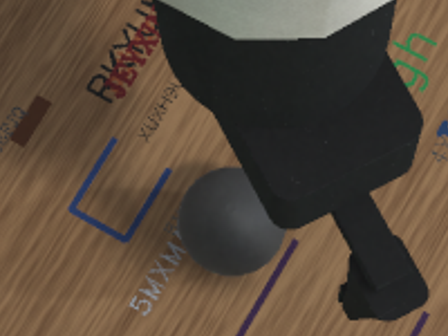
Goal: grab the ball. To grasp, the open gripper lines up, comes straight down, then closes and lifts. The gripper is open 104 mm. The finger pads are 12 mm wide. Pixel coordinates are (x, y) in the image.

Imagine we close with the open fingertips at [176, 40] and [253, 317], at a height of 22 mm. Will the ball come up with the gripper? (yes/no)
yes
